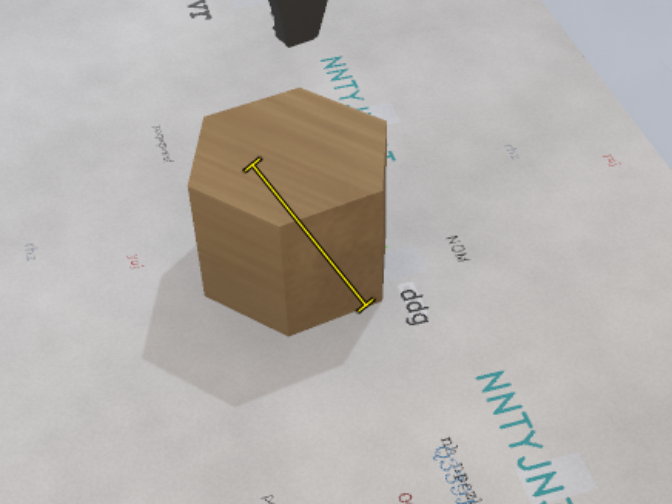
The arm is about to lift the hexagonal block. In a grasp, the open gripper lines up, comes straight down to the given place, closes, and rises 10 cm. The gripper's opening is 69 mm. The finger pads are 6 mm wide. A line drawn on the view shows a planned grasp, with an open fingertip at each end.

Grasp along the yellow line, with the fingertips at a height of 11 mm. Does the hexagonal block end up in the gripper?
Yes.
